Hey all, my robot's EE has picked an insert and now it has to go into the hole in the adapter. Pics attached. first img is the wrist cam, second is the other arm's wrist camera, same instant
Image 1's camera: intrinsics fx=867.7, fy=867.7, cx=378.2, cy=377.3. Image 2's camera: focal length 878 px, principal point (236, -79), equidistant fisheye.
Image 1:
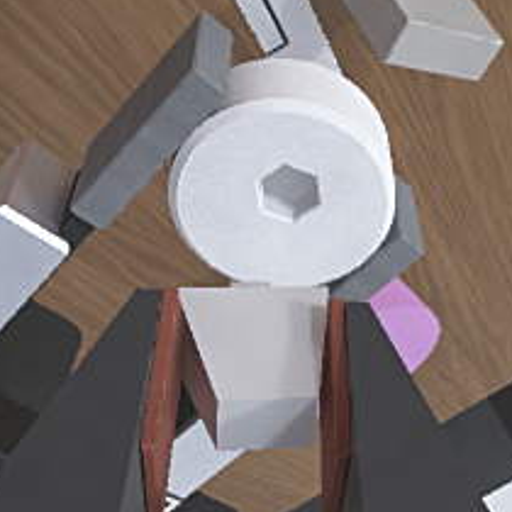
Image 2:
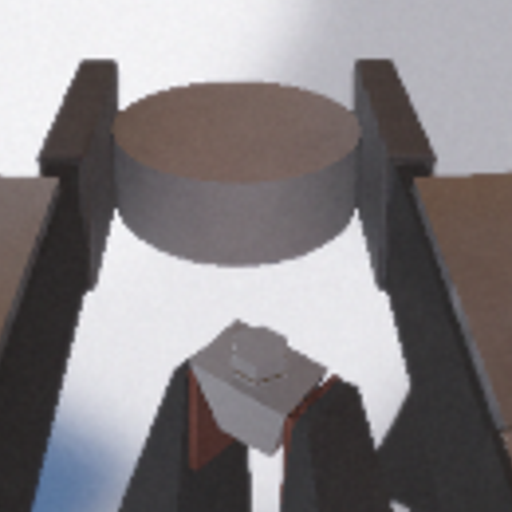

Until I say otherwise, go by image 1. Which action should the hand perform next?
Swing the insert's back end 7° left and 9° away from the camera, pivoting on its tip. Roll it 18° clockwise, as seen from its back end. Shift the insert 6.2 mm right and 2.1 mm towards the camera. Then slide it straight in.
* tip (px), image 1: (248, 307)
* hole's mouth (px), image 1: (288, 194)
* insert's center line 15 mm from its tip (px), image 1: (257, 362)
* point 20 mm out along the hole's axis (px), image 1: (288, 264)
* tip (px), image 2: (259, 345)
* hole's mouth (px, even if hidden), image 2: (242, 200)
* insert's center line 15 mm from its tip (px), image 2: (258, 392)
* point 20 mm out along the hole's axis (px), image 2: (241, 292)
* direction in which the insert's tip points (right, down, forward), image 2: [0.00, -0.92, -0.38]
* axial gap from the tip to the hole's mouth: 28.6 mm
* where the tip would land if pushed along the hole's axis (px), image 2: (263, 216)
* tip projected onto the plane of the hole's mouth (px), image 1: (253, 202)
